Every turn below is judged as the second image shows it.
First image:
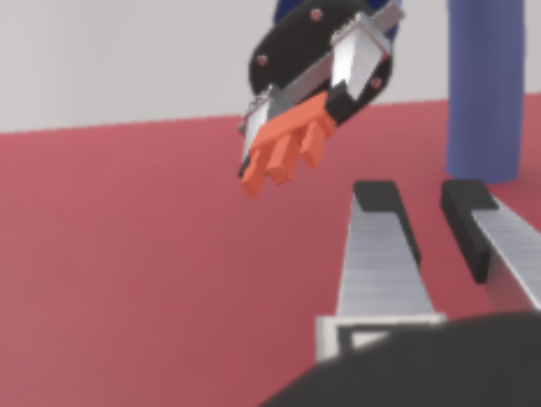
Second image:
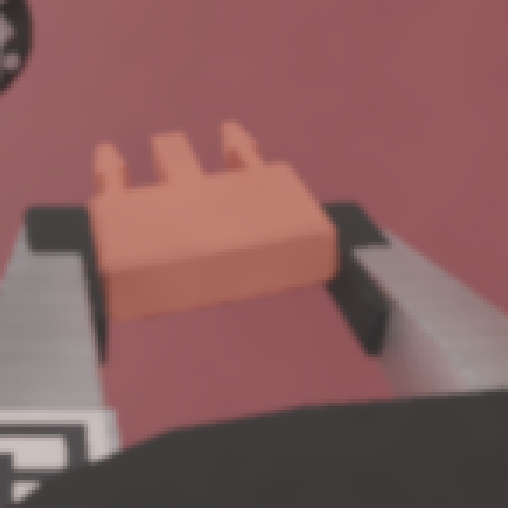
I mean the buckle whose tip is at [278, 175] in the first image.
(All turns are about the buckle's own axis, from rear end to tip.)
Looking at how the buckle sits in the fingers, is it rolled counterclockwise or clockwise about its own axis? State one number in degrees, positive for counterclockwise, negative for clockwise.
10.4

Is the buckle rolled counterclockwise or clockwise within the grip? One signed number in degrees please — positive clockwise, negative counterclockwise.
-10.4
